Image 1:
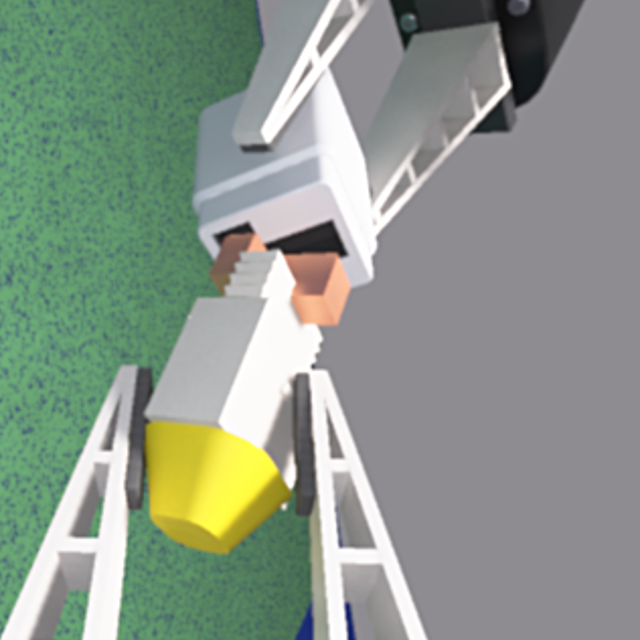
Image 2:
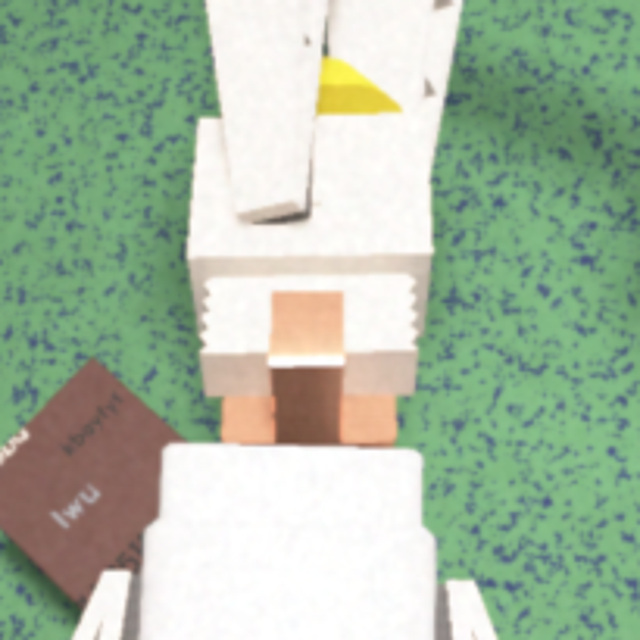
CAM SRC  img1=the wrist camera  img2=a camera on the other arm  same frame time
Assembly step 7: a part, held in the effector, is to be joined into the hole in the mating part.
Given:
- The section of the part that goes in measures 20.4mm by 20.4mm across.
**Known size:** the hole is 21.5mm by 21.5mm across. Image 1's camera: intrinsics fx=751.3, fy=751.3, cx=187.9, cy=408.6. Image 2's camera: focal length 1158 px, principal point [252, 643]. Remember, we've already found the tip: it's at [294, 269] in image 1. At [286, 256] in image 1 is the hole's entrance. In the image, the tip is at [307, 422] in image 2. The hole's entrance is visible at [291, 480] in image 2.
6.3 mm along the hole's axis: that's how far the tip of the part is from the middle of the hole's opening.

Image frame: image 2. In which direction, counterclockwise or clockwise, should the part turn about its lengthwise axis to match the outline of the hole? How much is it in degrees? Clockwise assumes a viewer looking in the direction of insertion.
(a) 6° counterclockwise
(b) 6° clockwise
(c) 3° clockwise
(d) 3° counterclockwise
d
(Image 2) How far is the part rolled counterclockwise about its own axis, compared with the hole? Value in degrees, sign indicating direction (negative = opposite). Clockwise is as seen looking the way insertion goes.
-3
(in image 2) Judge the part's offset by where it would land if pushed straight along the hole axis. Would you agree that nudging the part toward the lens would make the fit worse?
Yes
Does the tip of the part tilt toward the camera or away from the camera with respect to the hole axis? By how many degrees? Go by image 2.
toward, 20°
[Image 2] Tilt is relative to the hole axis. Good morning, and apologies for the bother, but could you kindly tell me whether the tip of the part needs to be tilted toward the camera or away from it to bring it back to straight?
Away
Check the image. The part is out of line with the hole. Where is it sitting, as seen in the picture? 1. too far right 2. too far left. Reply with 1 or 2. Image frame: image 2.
1
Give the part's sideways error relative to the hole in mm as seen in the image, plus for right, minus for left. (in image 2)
+1.7 mm
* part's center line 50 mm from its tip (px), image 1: [202, 503]
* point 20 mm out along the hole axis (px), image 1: [289, 330]
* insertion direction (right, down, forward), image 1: [0.05, -0.79, 0.60]
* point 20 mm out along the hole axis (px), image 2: [296, 314]
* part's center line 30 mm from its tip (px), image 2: [311, 232]
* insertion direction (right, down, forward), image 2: [-0.03, 0.99, -0.13]
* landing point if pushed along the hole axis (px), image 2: [306, 476]
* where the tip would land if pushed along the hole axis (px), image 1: [293, 247]
